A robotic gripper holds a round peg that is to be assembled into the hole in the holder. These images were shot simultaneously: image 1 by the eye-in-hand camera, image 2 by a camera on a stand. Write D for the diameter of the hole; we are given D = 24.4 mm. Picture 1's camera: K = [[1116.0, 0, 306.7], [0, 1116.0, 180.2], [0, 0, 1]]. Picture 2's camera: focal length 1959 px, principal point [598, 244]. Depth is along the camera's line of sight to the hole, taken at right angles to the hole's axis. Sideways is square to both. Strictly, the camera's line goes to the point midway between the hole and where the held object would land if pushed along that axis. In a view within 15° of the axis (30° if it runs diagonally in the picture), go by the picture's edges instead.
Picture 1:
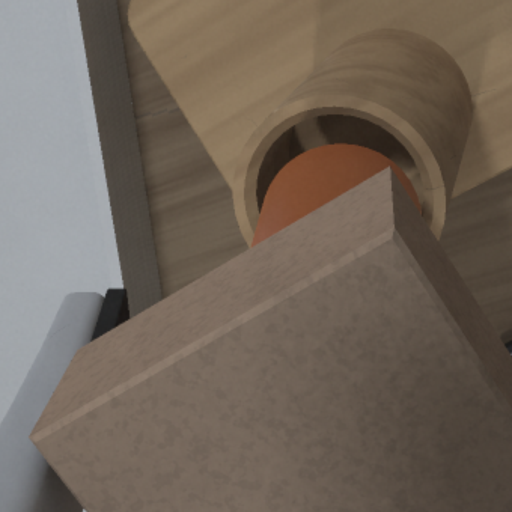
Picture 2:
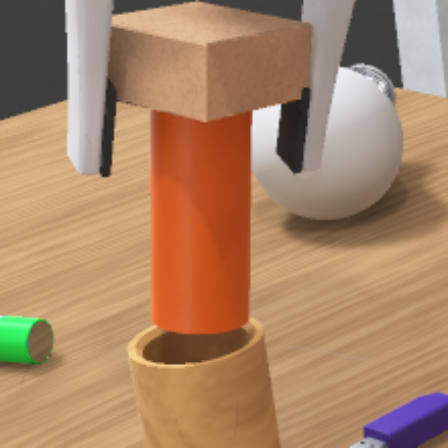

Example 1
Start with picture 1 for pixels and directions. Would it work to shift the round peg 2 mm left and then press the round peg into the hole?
No. Swing the round peg's tail end 7.9 degrees left and 4.2 degrees away from the camera, pivoting on its tip. Then make that move, and guide it straight in.

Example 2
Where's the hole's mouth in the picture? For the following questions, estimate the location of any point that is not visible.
[337, 200]

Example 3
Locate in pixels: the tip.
[341, 221]

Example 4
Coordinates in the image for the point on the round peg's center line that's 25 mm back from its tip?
[336, 292]

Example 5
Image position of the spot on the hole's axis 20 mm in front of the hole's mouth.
[308, 250]

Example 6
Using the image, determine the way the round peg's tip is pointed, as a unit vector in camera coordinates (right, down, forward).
[0.05, -0.30, 0.95]

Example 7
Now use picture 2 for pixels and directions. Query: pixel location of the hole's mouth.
[195, 339]

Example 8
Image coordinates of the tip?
[200, 317]

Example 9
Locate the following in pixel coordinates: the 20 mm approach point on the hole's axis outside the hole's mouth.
[182, 257]

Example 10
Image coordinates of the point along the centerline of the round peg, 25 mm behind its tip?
[200, 211]

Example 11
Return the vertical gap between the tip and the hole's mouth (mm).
5

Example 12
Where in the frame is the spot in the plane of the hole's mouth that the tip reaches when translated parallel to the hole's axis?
[203, 339]

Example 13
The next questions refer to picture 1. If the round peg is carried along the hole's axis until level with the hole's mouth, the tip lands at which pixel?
[348, 208]

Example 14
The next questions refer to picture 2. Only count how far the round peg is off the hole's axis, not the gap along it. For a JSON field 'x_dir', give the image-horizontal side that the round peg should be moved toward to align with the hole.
left

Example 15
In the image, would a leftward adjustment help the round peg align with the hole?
Yes
